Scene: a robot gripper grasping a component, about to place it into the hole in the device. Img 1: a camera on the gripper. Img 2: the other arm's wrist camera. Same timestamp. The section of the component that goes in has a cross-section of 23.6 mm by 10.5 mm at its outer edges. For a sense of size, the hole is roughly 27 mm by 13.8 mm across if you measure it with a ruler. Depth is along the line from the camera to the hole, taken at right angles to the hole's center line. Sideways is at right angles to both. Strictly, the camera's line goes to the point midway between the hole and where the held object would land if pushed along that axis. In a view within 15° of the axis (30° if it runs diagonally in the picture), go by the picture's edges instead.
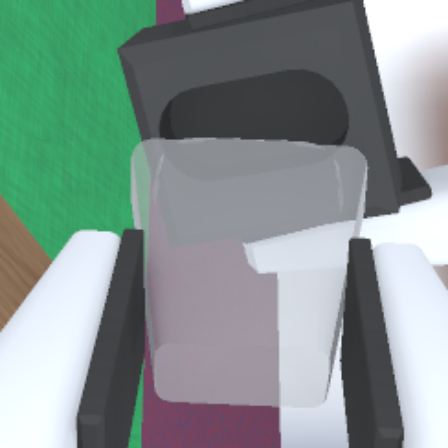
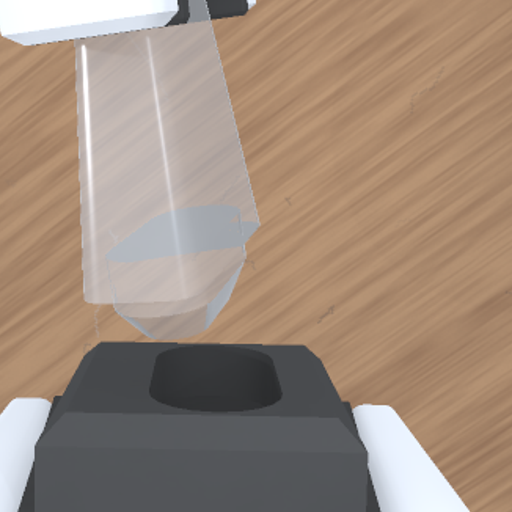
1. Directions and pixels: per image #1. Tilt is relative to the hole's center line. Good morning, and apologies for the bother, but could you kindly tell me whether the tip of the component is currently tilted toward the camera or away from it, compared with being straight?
Toward

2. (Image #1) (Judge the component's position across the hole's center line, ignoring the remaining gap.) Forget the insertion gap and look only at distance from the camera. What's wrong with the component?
Too far from the camera.

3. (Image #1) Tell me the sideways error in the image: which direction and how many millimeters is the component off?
Right, 1.9 mm

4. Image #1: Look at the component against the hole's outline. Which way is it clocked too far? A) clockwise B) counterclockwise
A

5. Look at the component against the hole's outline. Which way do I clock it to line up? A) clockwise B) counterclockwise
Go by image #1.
B

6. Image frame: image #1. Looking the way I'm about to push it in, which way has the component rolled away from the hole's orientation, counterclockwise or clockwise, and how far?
Clockwise, 16.1°.

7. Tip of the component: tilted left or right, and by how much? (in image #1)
Left by 10.9°
